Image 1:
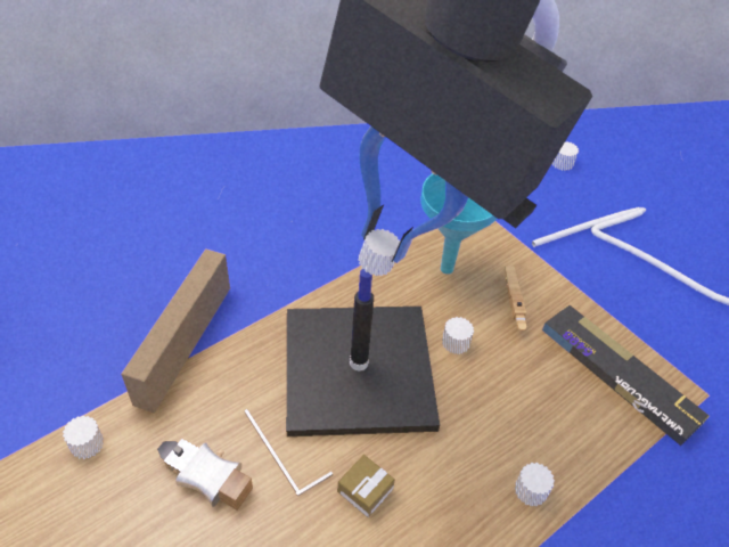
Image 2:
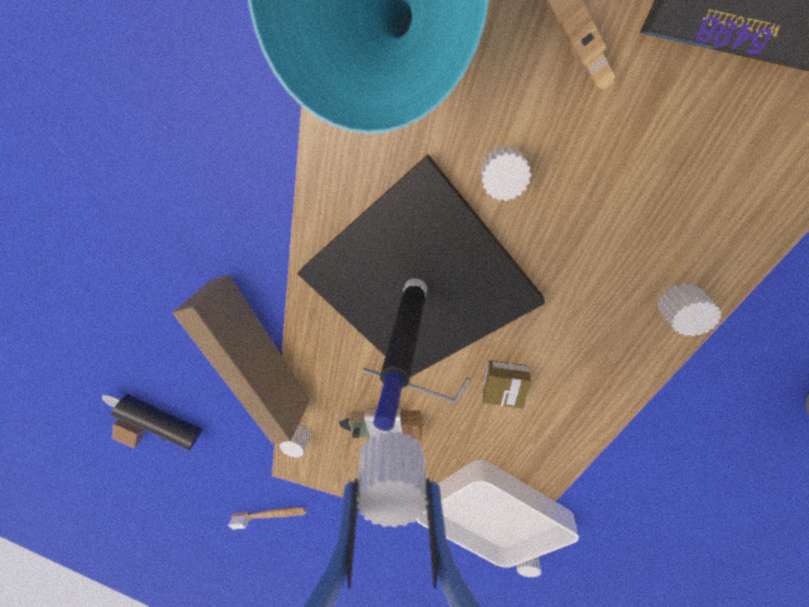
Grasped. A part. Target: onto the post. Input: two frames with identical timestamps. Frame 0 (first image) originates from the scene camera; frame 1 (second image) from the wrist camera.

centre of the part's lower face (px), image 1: x=375, y=262
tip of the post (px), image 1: x=366, y=272
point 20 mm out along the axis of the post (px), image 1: x=368, y=251
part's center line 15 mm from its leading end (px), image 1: x=381, y=246
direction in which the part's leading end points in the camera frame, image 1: [-0.25, 0.62, 0.75]
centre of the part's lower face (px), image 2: x=392, y=454
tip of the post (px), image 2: x=383, y=423
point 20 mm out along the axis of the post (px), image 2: x=372, y=471
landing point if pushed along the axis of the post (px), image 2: x=398, y=423
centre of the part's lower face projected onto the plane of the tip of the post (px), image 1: x=374, y=276
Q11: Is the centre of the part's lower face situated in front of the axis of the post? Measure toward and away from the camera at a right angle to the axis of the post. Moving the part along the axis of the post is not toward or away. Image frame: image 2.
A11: yes
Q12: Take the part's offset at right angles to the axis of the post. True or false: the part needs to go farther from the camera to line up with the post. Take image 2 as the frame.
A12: True
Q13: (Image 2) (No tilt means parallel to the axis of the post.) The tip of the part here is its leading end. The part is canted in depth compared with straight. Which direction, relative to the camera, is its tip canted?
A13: Away from the camera
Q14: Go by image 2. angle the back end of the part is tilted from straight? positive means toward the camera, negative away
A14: +7°
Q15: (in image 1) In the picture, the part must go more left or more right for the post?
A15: More left
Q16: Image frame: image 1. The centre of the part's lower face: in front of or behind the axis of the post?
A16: in front
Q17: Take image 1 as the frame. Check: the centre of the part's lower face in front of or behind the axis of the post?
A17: in front
